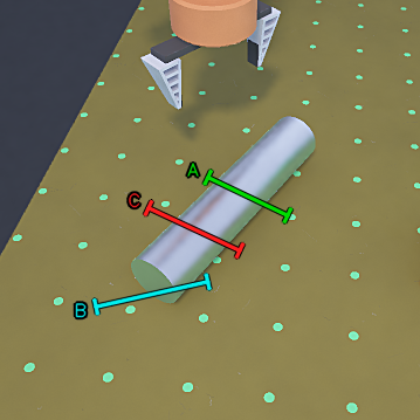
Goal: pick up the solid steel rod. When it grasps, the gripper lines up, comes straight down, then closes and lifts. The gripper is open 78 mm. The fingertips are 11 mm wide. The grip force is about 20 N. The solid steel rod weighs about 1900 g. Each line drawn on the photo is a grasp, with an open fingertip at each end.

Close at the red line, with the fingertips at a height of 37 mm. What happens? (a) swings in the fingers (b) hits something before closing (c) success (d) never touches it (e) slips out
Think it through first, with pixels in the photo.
Open fingertips: (148, 208) and (239, 250)
Way in: clear.
The fingers overlap it by 3 mm from their tips.
They meet a corner or a slope.
That's too steep for friction to hold.
Answer: e
